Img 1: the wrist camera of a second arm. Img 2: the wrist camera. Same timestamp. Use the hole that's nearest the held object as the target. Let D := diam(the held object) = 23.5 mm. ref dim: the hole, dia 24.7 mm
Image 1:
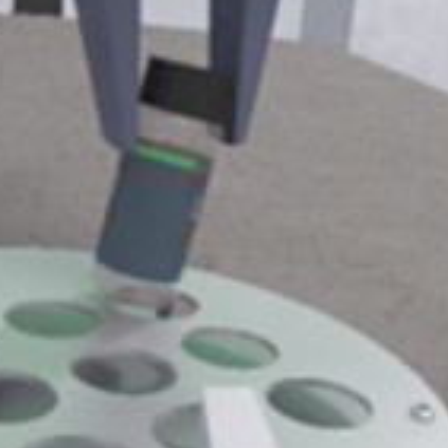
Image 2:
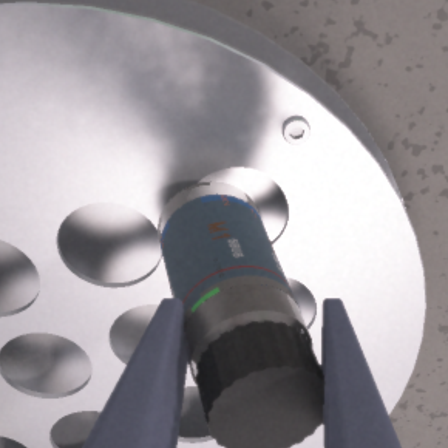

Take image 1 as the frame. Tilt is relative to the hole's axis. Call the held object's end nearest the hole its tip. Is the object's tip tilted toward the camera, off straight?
Yes.
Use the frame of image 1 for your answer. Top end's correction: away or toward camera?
toward
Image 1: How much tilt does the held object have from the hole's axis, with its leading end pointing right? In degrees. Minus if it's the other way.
-9
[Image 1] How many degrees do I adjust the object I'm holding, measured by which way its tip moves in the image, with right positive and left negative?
9°
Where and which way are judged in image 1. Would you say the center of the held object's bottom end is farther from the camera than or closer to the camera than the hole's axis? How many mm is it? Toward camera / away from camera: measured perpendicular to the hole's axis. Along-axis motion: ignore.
Closer, 2.8 mm
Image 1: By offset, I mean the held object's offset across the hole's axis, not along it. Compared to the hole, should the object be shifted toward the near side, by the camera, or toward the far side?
Toward the far side, 2.8 mm.
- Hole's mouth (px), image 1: (153, 301)
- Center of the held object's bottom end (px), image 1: (130, 292)
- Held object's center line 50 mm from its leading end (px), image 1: (180, 109)
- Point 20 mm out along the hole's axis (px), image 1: (162, 230)
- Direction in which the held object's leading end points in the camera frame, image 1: [-0.24, 0.91, 0.33]
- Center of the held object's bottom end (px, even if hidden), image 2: (207, 222)
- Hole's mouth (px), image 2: (237, 214)
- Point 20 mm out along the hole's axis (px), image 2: (241, 265)
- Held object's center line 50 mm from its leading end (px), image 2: (256, 369)
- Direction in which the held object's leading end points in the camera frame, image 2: [-0.26, -0.66, 0.70]
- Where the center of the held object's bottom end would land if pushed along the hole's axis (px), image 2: (207, 215)
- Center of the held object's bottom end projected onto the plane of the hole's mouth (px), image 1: (129, 302)
